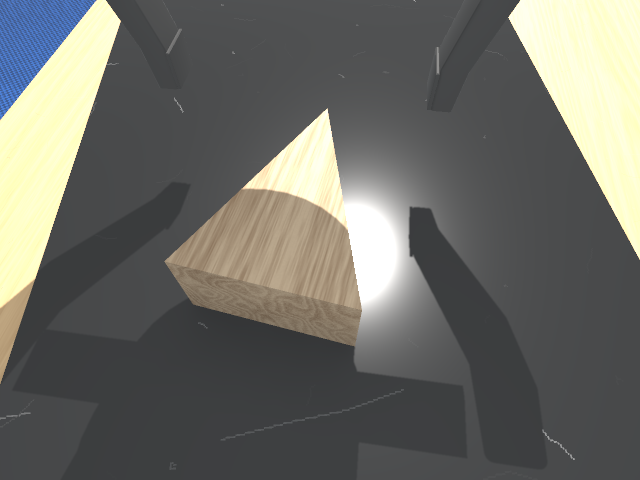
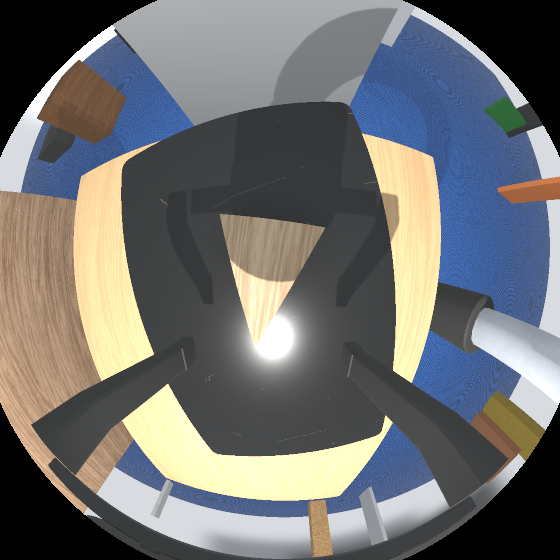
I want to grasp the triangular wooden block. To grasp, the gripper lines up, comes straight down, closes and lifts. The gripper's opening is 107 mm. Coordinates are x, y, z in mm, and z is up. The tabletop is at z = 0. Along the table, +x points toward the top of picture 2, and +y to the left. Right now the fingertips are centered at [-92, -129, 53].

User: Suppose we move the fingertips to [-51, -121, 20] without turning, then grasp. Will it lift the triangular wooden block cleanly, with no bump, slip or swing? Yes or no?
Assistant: Yes
